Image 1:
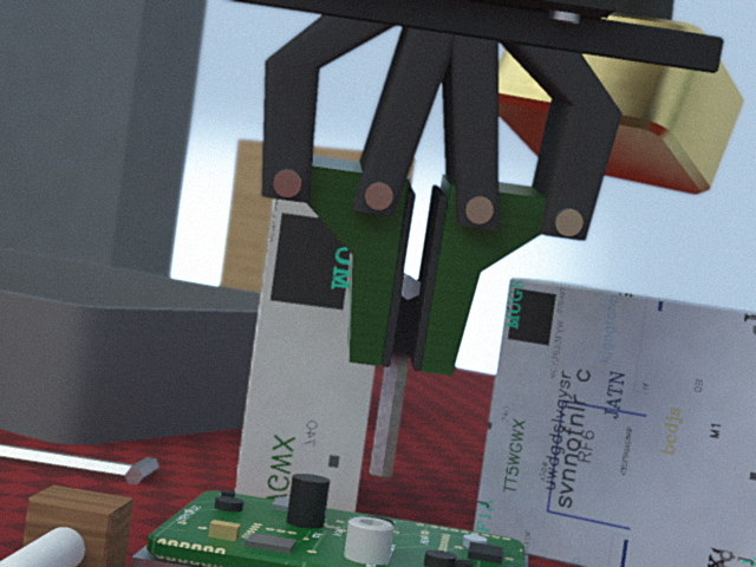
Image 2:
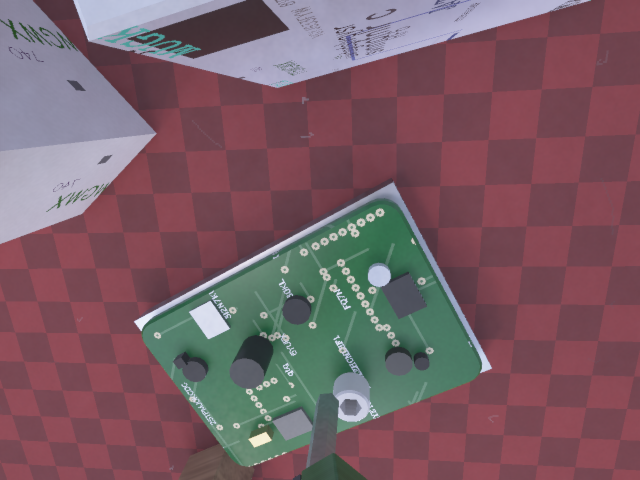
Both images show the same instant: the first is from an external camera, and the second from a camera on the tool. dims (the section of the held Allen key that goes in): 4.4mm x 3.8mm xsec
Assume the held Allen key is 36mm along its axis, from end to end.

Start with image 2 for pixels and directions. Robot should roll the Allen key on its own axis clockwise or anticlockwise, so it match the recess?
clockwise
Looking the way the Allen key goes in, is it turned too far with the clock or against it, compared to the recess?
Against it
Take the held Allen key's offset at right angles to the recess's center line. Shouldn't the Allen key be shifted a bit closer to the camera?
No
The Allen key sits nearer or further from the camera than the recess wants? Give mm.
Nearer, 6.5 mm.
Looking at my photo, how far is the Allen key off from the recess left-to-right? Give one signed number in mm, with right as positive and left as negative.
-4.5 mm
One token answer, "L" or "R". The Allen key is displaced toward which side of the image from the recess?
L
